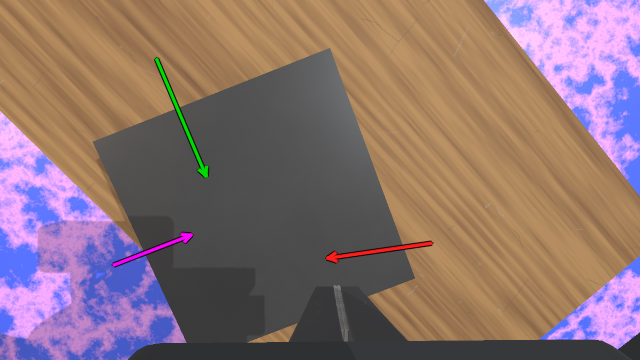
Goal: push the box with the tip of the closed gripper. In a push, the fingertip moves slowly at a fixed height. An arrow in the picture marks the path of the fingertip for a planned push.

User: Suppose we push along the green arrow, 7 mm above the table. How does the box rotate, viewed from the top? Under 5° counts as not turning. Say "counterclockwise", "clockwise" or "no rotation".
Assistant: counterclockwise
